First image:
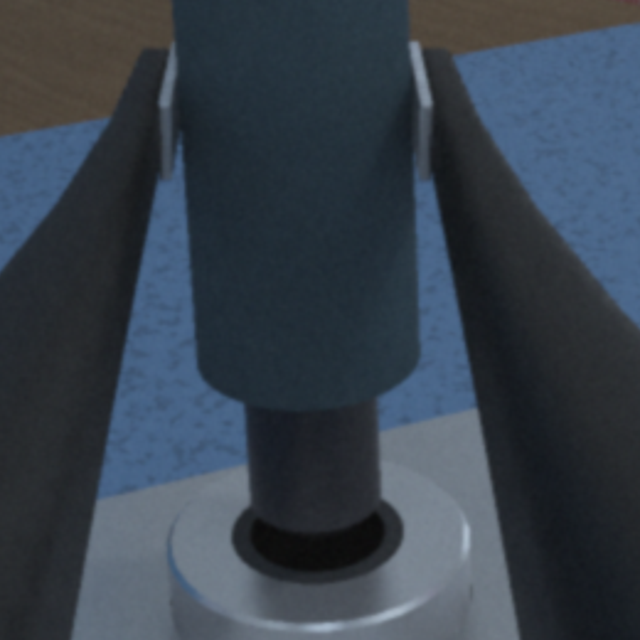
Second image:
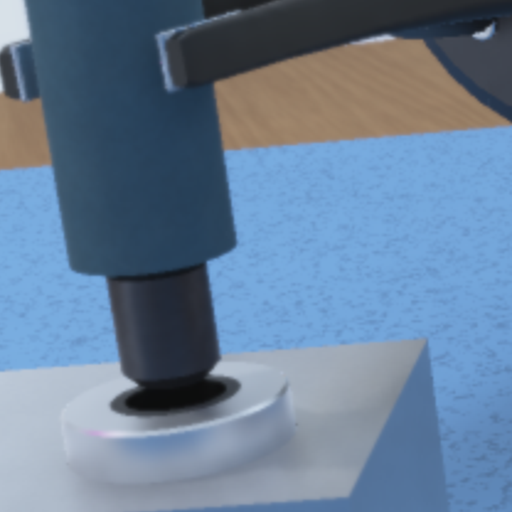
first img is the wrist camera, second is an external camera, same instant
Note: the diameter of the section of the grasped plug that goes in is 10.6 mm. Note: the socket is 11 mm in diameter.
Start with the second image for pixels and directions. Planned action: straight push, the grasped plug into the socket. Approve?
Yes. It's lined up and straight, so push it straight in.
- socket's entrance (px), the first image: (317, 531)
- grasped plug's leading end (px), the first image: (316, 511)
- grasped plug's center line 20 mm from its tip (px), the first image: (304, 283)
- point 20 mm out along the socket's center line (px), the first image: (306, 305)
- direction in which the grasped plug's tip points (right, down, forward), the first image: [0.05, 0.97, 0.25]
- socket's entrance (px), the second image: (175, 395)
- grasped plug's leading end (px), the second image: (173, 378)
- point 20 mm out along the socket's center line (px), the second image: (146, 216)
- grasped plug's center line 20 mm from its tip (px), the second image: (145, 199)
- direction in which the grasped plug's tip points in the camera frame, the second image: [0.08, 0.96, 0.27]
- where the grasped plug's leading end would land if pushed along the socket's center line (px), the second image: (176, 395)
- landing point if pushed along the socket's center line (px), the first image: (317, 532)
